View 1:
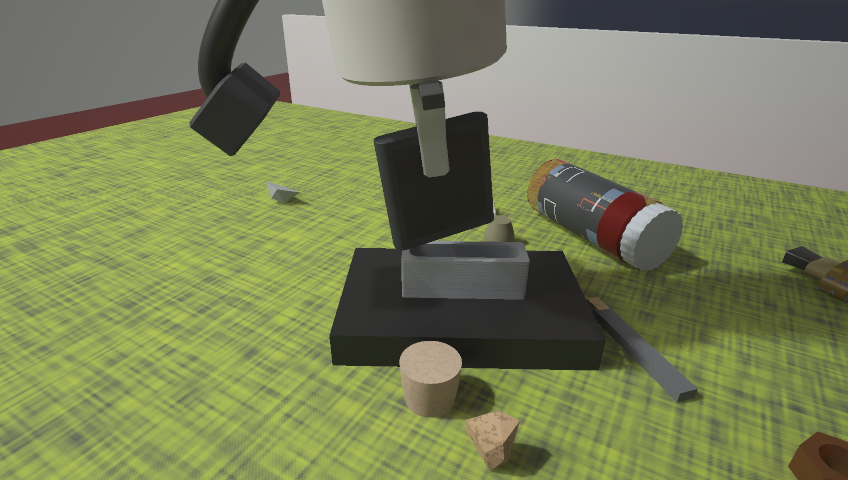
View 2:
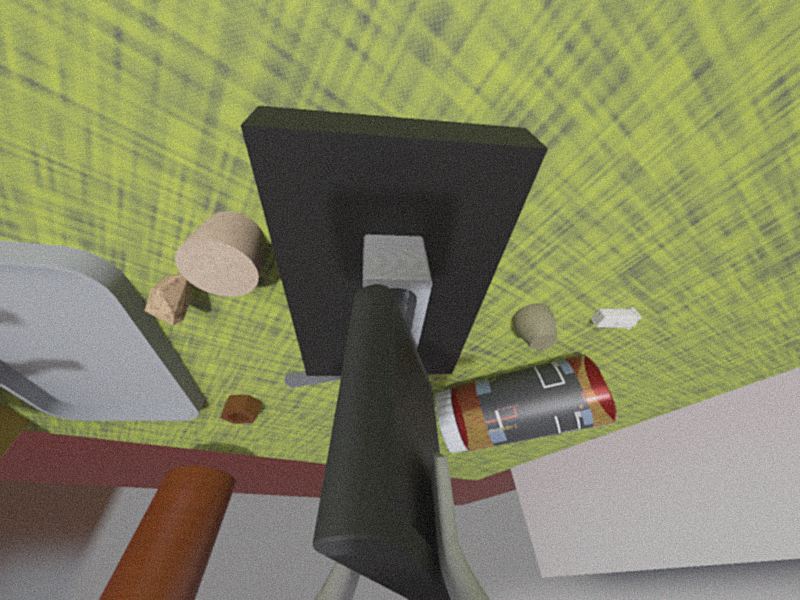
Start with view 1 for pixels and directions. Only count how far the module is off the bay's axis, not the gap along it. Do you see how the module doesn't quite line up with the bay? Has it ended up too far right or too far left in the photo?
It's ended up too far left.

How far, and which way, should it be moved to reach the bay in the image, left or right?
11.8 mm right

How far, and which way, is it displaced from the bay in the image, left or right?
11.8 mm left

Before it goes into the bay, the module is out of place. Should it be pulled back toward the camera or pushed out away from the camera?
Pulled back

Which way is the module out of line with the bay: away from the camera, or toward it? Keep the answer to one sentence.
It is out of line away from the camera.

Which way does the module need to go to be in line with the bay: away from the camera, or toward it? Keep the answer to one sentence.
It needs to go toward the camera.

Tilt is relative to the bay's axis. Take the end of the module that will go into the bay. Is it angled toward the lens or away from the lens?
Away from the lens

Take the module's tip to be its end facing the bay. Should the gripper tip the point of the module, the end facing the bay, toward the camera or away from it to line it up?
Toward the camera

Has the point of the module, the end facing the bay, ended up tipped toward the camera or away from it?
Away from it

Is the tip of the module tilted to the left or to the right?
The tip is tilted to the right.

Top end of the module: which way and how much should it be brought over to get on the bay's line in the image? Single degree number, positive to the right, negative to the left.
7.7°

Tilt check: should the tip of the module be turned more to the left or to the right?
left

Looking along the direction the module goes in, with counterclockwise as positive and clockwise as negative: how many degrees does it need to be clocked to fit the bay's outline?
-22.4°

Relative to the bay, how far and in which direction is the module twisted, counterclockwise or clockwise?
It's twisted 22.4° counterclockwise.

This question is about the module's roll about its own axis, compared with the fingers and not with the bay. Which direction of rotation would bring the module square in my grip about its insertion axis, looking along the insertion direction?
Clockwise

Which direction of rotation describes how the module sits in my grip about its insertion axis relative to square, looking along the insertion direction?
Counterclockwise
